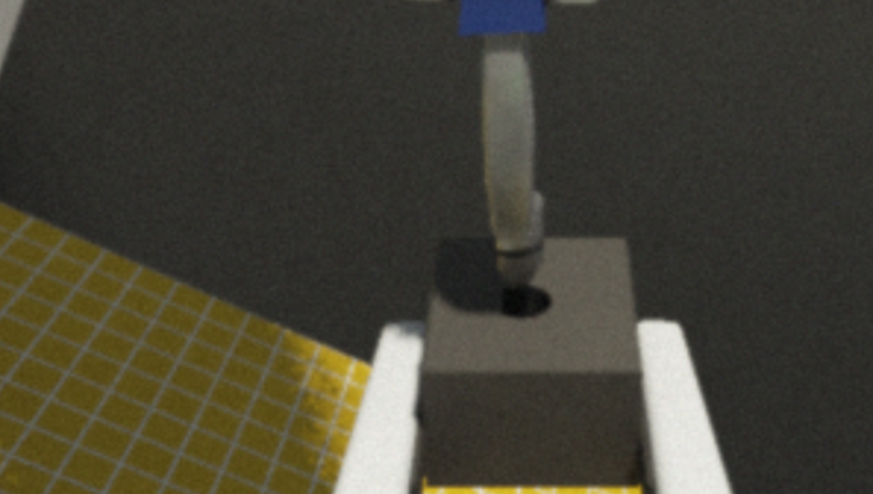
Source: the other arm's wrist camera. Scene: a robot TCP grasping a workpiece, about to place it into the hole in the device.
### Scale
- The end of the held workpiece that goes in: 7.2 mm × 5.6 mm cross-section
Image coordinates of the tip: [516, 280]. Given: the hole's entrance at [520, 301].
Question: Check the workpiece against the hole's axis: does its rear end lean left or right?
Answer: left
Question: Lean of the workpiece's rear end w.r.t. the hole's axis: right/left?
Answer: left
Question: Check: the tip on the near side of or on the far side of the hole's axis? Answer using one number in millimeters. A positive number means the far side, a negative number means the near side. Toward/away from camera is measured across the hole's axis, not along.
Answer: 0.2
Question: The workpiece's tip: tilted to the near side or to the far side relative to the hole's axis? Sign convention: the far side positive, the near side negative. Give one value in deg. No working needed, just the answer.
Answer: 0
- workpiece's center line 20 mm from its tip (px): [509, 133]
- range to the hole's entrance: 16.1 cm
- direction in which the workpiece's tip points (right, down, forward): [0.04, 0.91, 0.42]
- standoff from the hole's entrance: 2.9 mm
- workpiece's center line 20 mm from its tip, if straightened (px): [515, 133]
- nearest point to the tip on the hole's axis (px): [520, 281]
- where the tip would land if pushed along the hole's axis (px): [516, 300]
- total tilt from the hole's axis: 2 deg
